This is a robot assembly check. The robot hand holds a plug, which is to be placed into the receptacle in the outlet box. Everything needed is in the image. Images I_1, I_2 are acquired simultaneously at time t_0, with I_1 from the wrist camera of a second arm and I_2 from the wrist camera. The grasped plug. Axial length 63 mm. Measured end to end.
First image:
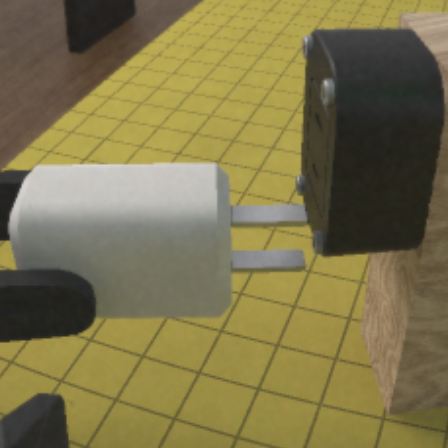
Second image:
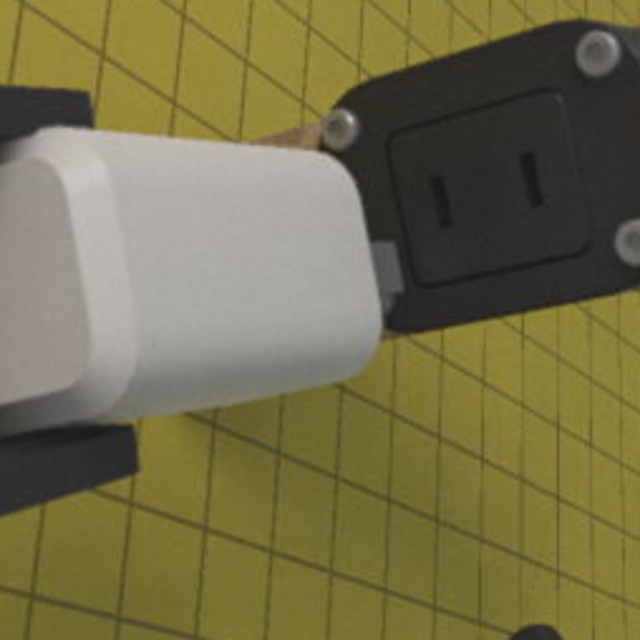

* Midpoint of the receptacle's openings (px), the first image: x=316, y=146
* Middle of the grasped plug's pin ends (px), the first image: x=305, y=238
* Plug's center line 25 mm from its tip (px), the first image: x=194, y=240
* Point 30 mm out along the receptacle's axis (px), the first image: x=178, y=153
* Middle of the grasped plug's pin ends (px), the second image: x=354, y=277
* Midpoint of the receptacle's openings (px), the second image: x=485, y=191
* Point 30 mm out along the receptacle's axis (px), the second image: x=355, y=199
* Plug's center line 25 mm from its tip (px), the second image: x=235, y=282
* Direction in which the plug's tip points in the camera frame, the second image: [0.52, -0.03, 0.85]
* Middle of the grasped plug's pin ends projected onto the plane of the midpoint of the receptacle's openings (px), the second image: x=365, y=276
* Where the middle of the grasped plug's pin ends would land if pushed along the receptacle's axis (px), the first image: x=317, y=237

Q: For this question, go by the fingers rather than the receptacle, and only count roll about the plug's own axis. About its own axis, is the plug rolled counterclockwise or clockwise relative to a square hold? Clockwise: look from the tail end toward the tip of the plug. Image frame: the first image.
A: Counterclockwise

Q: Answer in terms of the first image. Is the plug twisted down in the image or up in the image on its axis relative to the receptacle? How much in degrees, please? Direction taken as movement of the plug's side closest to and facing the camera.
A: 1 deg up

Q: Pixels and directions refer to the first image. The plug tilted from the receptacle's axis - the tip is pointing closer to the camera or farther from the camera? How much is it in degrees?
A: 3 deg closer

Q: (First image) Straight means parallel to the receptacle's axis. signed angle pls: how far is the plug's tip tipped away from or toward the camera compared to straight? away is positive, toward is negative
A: -3°

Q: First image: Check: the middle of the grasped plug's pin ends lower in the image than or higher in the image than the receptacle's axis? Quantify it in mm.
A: 20 mm lower

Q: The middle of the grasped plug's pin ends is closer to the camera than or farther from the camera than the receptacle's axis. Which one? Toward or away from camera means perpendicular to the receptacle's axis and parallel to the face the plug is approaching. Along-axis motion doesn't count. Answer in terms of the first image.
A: Farther

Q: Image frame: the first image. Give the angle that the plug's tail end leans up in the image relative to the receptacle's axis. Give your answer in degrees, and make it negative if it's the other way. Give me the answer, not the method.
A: 2

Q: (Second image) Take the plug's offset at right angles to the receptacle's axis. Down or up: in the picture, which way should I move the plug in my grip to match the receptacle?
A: up

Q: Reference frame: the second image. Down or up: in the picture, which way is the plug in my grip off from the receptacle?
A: down
